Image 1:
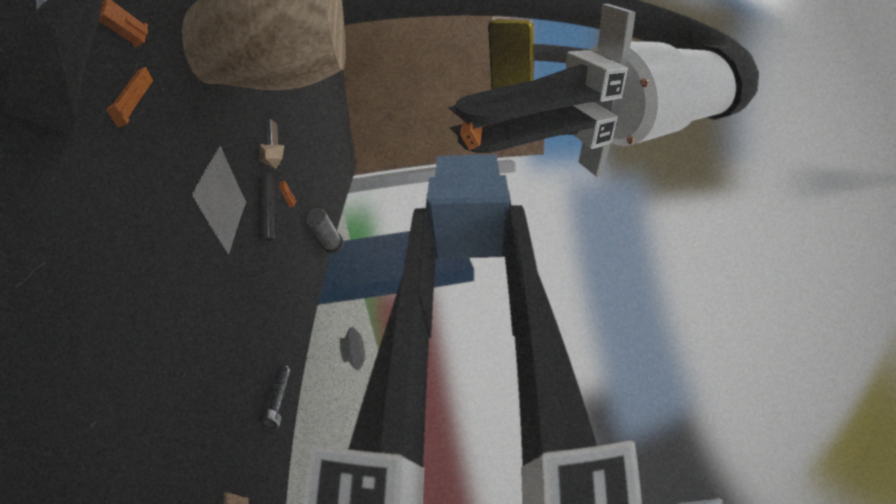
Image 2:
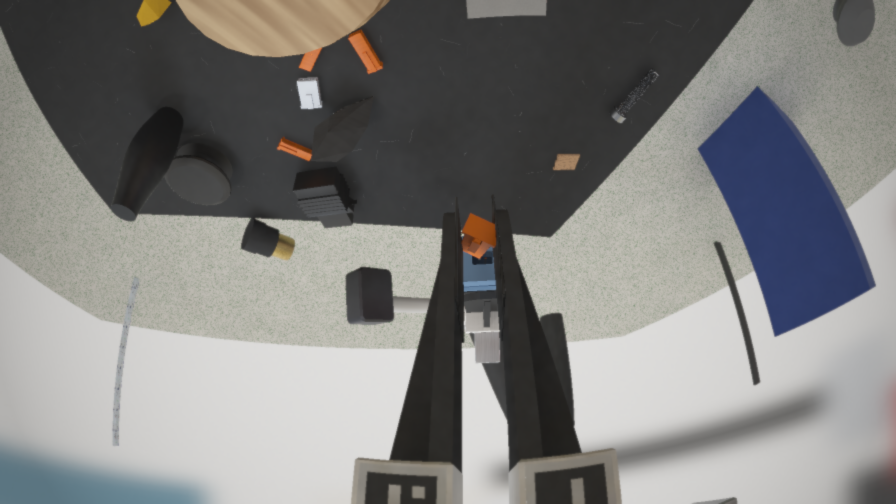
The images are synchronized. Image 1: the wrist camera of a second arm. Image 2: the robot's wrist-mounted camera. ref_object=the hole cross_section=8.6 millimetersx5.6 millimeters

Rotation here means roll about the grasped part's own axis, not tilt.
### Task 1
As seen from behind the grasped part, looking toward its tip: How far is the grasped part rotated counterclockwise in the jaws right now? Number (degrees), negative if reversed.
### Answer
-27
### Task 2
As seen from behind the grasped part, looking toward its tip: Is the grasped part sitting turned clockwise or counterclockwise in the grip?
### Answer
Clockwise
